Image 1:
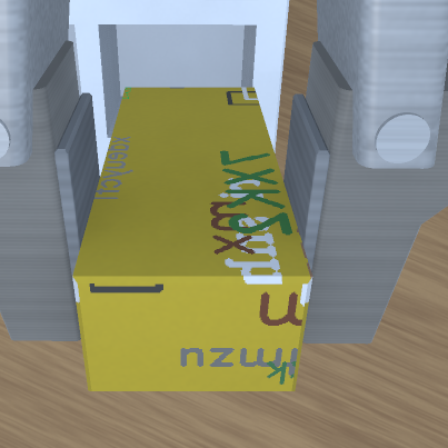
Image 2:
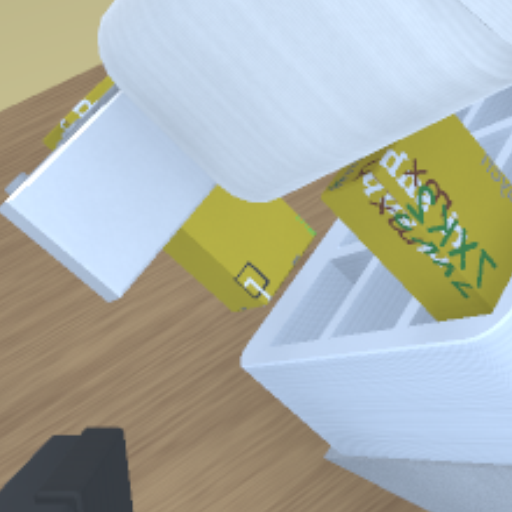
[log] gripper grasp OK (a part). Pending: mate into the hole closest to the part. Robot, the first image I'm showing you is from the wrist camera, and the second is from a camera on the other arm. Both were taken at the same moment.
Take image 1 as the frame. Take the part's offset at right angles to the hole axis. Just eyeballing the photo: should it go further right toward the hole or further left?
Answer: It should go further left.

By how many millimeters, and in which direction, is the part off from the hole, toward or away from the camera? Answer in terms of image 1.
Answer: 4.3 mm away from the camera

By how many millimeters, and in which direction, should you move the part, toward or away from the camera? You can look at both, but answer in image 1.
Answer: 4.3 mm toward the camera
